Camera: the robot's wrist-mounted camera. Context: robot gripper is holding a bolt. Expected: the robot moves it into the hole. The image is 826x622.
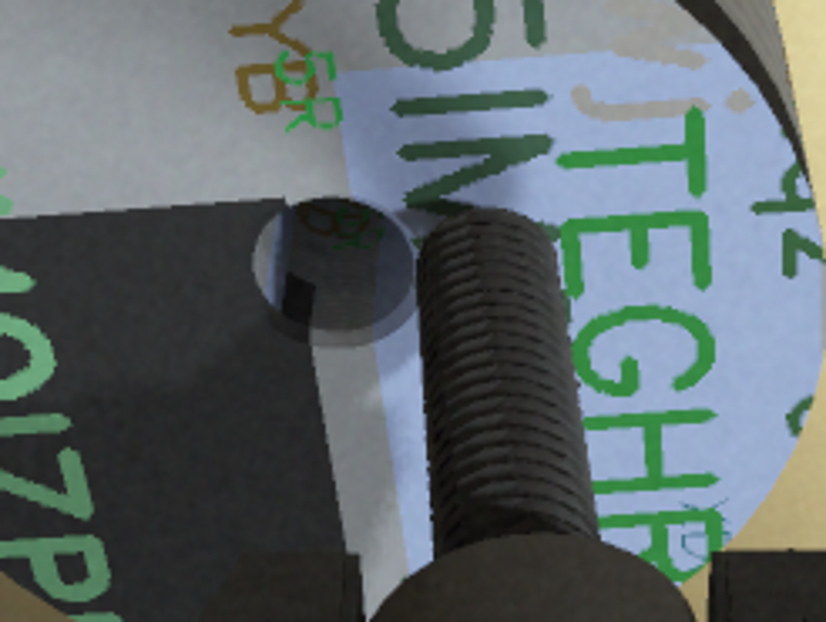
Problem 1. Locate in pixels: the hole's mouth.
(333, 272)

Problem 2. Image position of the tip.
(485, 264)

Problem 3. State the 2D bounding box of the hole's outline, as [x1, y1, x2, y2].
[252, 204, 413, 338]

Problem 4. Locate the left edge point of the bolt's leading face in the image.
(416, 262)

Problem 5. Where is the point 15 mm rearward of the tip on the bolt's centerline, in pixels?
(504, 431)

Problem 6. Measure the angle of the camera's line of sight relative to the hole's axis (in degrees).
34 degrees

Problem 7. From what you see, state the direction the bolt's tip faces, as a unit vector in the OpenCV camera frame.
[-0.08, -0.60, 0.80]

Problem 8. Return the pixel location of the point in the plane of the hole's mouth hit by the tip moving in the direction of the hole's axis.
(486, 224)

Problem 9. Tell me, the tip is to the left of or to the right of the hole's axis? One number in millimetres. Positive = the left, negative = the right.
-8.5

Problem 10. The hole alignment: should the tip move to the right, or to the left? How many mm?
Left, 8.5 mm

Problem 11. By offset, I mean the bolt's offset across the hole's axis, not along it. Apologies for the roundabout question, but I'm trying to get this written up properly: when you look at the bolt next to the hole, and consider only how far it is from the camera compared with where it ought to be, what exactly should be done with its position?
Move it farther from the camera

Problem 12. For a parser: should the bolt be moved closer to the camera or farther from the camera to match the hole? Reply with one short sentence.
It should be moved farther from the camera.

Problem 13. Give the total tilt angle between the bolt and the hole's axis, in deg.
4 degrees
